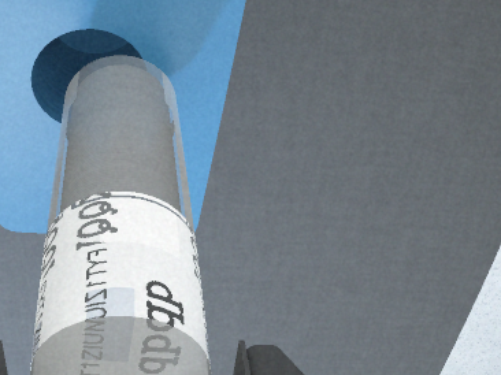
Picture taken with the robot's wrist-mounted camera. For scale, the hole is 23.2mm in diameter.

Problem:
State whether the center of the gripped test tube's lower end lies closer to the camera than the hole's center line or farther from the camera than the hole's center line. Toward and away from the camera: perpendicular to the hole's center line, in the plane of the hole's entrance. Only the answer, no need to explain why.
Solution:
Farther
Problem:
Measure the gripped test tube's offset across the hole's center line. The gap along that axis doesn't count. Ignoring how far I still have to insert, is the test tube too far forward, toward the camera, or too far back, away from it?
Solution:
It's too far back.
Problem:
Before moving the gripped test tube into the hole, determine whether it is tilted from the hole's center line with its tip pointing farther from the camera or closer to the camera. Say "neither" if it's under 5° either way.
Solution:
neither
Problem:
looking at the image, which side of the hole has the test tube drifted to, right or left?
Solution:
right
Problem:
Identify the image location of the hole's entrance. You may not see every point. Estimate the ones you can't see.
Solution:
[89, 81]
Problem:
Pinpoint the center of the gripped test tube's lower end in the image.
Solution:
[120, 102]
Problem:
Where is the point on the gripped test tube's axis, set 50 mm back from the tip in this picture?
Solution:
[120, 279]
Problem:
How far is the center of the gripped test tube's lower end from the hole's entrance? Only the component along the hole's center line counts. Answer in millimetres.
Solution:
6 mm
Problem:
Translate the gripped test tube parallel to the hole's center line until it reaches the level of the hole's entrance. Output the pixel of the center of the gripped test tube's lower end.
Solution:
[120, 88]
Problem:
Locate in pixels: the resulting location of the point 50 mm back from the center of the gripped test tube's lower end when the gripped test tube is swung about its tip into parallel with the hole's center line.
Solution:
[120, 279]
